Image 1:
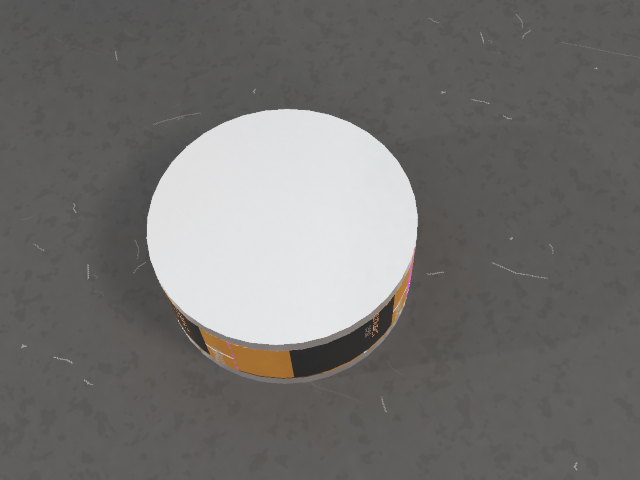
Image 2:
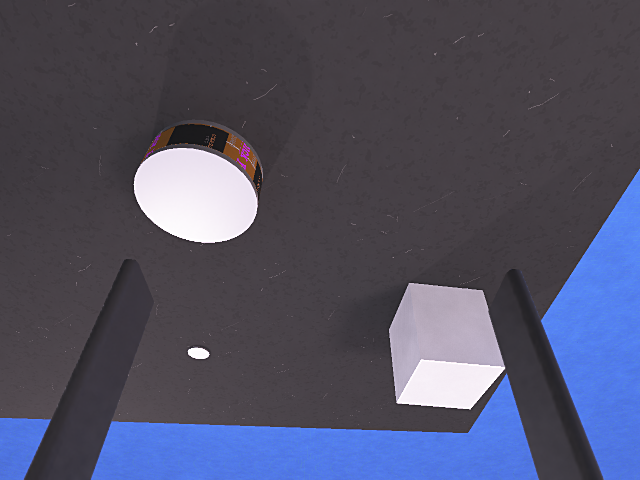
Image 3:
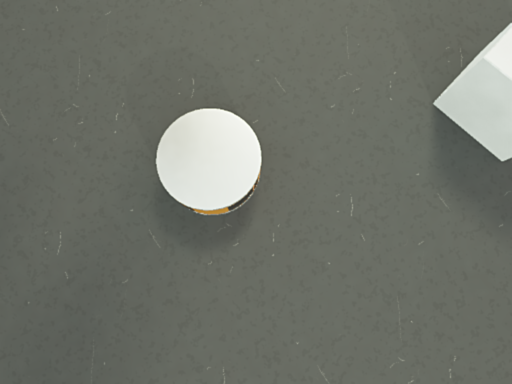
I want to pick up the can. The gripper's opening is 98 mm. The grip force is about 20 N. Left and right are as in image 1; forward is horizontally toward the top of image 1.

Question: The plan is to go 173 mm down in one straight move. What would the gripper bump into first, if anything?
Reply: Nothing
